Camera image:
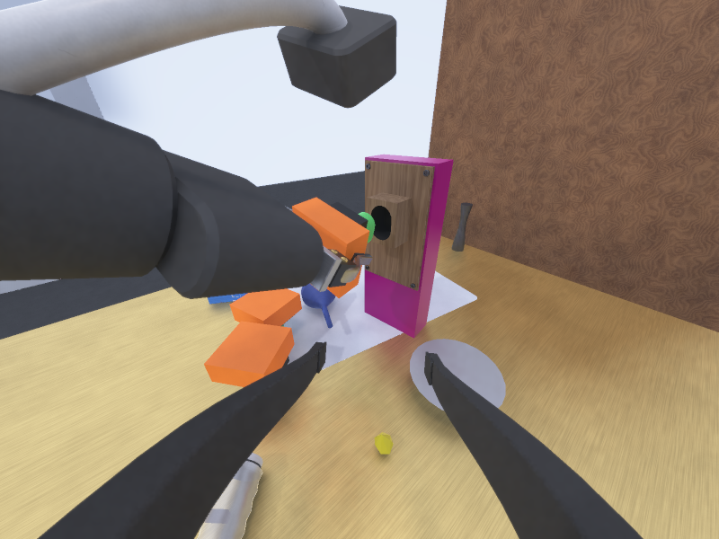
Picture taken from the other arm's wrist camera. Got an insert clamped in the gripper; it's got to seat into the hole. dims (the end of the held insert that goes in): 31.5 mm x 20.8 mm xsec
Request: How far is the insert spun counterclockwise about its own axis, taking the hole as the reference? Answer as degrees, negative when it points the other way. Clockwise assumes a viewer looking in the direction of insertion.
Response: -16

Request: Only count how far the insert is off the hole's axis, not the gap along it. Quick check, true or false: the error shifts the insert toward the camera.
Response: True

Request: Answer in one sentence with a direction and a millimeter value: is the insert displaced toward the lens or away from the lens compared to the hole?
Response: It is displaced 2 mm toward the lens.

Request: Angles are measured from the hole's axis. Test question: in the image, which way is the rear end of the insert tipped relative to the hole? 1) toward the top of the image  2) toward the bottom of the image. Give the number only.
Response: 2

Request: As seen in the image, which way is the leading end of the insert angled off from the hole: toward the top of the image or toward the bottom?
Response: top

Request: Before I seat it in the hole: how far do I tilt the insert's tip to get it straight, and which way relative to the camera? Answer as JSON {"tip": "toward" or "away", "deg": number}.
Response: {"tip": "away", "deg": 3}

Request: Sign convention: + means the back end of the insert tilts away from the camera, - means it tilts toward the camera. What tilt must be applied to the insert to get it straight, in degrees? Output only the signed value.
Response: -3
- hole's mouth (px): (380, 223)
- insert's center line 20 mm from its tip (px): (351, 235)
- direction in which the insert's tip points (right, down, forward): [0.65, -0.45, 0.61]
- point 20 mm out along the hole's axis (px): (368, 229)
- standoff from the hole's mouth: 25 mm
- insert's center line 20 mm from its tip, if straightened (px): (351, 233)
